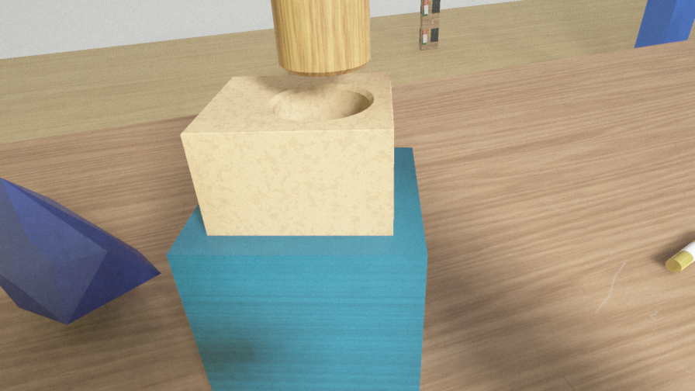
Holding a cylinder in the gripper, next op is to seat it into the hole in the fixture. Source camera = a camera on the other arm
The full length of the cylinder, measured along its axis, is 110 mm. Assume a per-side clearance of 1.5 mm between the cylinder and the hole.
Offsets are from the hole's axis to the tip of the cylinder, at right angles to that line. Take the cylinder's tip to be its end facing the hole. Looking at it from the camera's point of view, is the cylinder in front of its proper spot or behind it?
behind

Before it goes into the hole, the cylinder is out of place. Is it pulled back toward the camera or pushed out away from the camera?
Pushed out

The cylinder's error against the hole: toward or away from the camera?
Away

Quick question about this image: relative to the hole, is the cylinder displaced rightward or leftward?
It's displaced rightward.

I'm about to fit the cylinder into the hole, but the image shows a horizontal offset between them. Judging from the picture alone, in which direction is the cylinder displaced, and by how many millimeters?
Right, 2.5 mm.
